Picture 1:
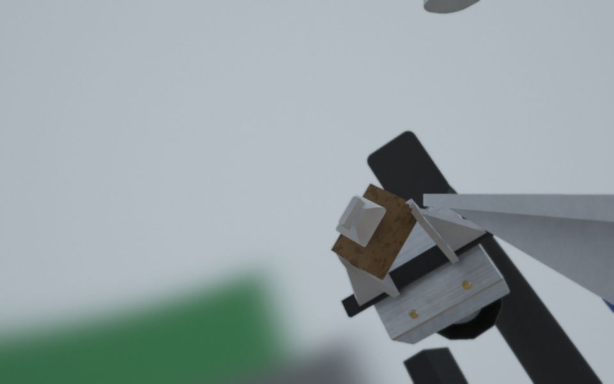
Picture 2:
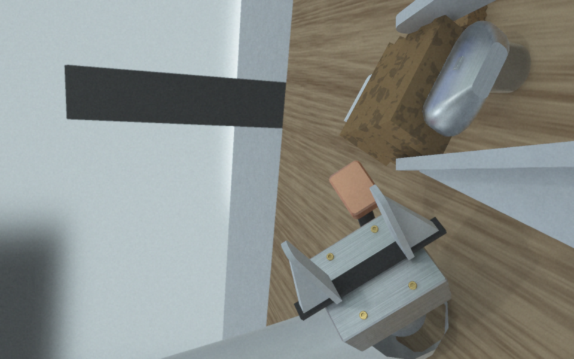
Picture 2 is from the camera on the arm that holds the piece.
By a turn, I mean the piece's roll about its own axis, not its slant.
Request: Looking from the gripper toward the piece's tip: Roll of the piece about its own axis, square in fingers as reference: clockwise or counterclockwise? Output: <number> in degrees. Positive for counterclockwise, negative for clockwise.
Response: -29.9

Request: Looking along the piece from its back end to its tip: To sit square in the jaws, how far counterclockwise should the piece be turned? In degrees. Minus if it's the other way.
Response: 29.9

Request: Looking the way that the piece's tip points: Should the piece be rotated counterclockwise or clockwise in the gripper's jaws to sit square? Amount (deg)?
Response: Counterclockwise, 29.9°

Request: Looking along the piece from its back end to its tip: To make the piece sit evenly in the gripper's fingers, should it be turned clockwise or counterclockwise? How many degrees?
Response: Counterclockwise, 29.9°

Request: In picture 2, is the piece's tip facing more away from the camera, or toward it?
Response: Away
